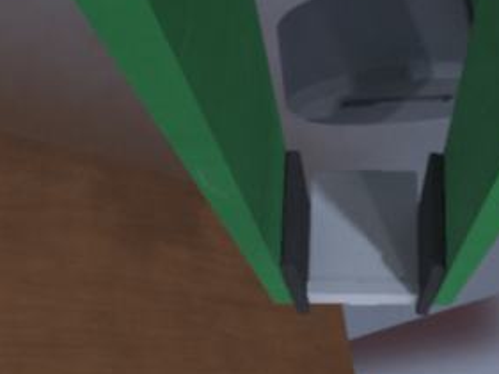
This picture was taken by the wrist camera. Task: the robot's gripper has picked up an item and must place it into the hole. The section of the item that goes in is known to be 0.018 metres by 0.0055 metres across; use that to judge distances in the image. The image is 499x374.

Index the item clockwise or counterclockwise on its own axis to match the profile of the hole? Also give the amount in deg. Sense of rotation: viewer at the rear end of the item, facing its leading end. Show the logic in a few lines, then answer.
Across its leading end, its midline runs from [312, 176] to [416, 177]
Matched to the hole, that would run from [312, 172] to [415, 180]
So it's rolled about 9° counterclockwise
Answer: Clockwise, 9°
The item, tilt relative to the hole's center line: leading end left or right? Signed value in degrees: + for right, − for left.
+6
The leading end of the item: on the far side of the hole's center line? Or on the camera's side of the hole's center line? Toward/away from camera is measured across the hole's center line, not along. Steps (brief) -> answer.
Leading end at [364, 176], hole at [396, 100]
Gap along the axis ≈ 12.0 mm
Pushed straight in, it lands at [356, 110]
Its miss has a component of 5.5 px away from the camera
Scale that way ≈ 1.1 px/mm
Offset = 5.5 / 1.1 = 5.0 mm
Answer: Far side
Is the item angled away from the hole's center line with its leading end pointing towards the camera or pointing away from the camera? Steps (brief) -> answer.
If it were straight, the item would be seen about 85° from end-on
It's seen about 65° from end-on
Its rear end leans 85 - 65 = 20° towards the camera, so its leading end points away from the camera
Answer: Away
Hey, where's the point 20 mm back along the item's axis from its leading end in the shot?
[363, 284]
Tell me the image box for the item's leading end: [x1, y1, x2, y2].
[311, 169, 417, 183]
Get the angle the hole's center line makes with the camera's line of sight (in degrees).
79°
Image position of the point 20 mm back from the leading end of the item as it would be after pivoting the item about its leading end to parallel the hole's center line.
[377, 288]
